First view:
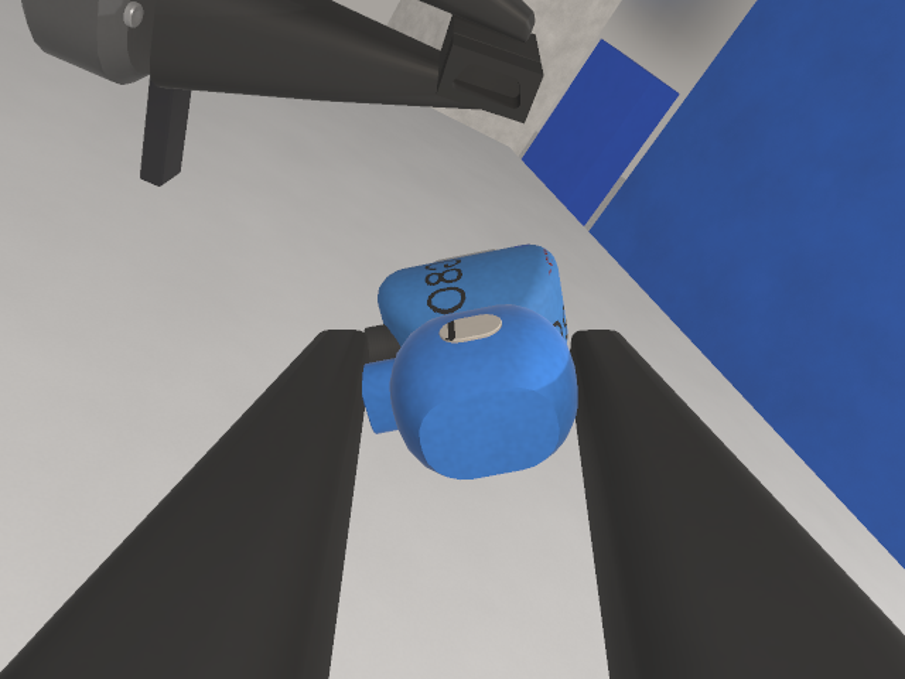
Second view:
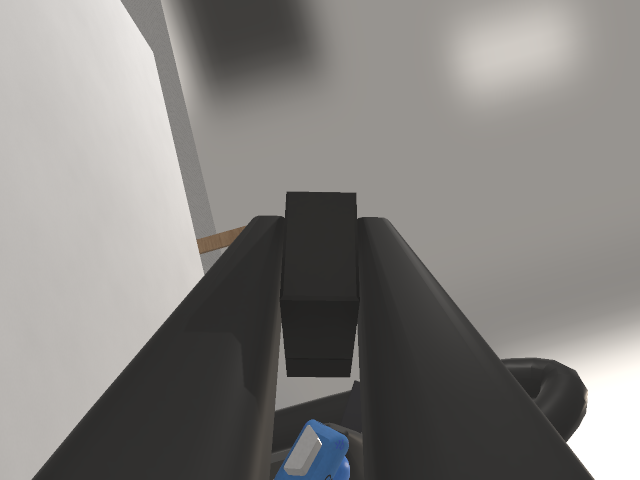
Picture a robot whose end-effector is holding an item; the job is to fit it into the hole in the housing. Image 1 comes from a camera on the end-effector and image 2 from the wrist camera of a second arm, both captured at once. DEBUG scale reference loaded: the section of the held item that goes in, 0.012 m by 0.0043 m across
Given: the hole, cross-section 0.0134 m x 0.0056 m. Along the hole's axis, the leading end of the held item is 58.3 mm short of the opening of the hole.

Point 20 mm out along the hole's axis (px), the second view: (318, 375)
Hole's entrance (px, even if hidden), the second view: (319, 326)
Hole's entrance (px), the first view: (489, 85)
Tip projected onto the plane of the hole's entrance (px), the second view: (296, 342)
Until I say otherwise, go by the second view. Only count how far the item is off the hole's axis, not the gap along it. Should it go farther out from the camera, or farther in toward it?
Farther out from the camera, 3 mm.
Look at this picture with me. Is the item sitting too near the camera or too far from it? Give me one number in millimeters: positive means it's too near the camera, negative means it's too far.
+3 mm
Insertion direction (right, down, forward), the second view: [0.01, -0.59, -0.80]
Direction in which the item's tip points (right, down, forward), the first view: [-0.04, -0.48, 0.88]
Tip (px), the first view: (467, 268)
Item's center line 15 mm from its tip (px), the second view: (313, 466)
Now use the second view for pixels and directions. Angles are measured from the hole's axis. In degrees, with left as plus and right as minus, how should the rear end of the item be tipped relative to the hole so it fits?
+9.5°
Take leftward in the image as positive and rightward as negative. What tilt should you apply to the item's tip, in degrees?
-9.5°
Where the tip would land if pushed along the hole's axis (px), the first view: (468, 98)
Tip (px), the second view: (302, 449)
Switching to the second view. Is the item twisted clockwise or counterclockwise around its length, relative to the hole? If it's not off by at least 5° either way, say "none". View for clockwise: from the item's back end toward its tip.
Counterclockwise
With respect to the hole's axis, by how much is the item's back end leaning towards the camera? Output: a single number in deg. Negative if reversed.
0.3
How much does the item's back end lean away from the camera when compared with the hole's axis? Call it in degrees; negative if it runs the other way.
-0.3
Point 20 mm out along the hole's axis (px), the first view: (492, 129)
